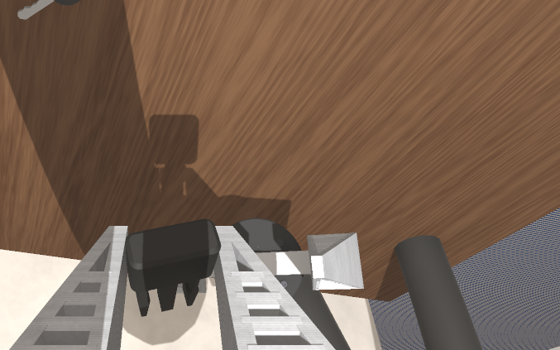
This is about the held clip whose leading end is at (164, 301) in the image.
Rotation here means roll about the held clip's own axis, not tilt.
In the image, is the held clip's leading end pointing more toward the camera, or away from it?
Away

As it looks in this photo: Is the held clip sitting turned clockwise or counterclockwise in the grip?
Counterclockwise

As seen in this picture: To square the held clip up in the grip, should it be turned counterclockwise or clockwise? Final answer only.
Clockwise

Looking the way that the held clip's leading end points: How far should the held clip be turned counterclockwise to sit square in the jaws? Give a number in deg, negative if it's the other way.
-14

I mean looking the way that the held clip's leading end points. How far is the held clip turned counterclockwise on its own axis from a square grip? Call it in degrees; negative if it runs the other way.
14
